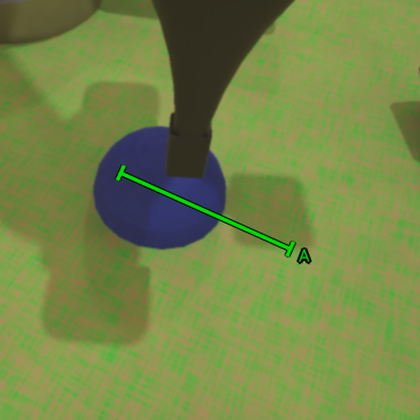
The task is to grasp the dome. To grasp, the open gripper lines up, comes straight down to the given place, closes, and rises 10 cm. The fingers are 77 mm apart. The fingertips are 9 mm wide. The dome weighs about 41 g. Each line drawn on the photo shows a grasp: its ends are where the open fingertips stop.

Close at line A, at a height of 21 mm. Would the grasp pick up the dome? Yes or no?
No
